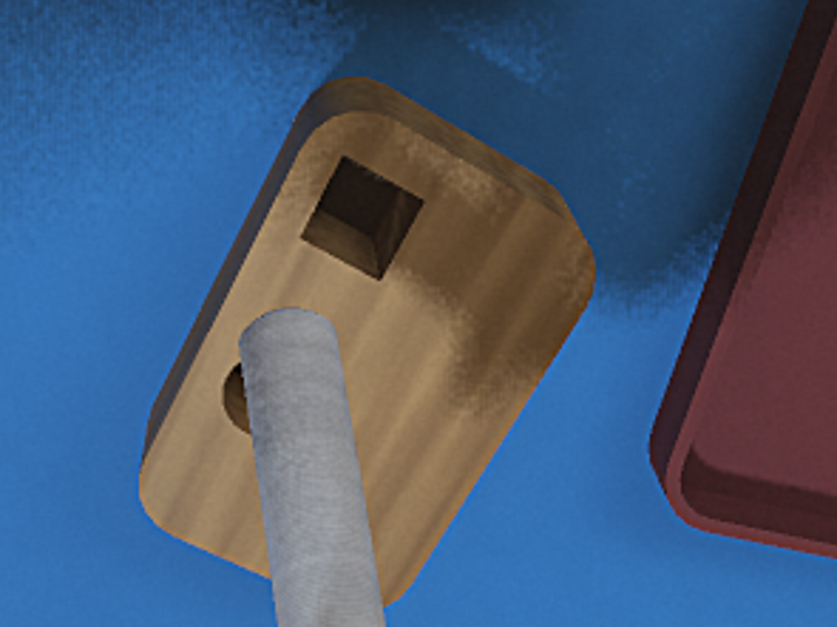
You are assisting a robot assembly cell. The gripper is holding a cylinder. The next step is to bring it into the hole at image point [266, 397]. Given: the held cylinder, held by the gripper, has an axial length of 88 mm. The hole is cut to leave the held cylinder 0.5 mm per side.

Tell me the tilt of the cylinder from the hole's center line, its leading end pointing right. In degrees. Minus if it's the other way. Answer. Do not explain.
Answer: -7

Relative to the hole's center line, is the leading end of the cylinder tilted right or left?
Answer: Left

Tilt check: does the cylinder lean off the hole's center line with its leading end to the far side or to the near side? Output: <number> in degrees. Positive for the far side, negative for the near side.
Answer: -33

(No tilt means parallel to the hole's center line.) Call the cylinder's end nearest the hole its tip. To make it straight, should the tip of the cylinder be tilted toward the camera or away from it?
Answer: The tip should be tilted 33° away from the camera.

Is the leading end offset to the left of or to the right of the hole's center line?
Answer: Right

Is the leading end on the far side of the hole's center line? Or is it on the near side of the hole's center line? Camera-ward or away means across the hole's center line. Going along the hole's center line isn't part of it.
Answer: Near side

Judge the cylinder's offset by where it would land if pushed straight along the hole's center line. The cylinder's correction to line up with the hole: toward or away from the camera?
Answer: Away

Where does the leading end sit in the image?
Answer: (287, 333)

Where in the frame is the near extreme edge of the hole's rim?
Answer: (266, 354)

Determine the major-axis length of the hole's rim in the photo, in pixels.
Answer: 89 px

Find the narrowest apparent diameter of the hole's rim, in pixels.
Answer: 83 px

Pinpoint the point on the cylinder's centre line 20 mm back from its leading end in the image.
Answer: (308, 469)

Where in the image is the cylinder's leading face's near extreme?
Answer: (290, 307)

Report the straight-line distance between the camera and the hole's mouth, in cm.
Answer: 23.3 cm

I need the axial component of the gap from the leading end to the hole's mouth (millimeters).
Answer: 31 mm

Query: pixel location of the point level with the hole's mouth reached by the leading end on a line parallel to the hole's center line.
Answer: (285, 256)

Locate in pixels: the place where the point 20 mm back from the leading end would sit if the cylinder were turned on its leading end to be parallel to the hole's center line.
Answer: (288, 395)

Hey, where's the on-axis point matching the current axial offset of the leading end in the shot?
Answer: (266, 487)
